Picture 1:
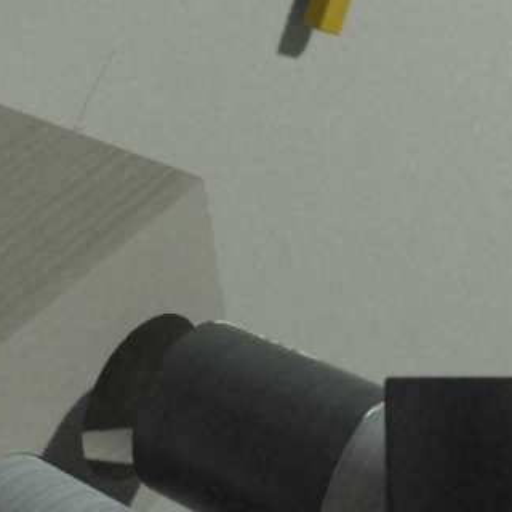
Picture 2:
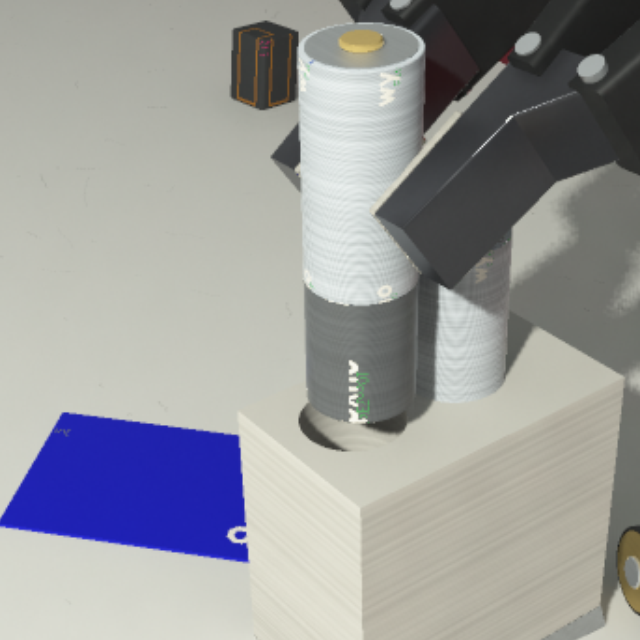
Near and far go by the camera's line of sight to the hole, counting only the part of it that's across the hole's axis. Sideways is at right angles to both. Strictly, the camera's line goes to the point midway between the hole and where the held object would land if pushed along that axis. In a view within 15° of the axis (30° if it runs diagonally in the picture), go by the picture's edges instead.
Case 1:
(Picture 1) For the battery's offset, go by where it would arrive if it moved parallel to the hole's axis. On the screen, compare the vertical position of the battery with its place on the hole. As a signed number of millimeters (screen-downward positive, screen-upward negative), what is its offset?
-2 mm

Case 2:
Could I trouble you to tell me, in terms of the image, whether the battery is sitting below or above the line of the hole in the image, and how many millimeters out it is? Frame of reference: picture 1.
Above, 2 mm

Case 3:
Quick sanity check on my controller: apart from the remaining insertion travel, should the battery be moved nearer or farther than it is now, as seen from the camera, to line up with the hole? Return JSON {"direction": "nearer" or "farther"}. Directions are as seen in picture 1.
{"direction": "farther"}
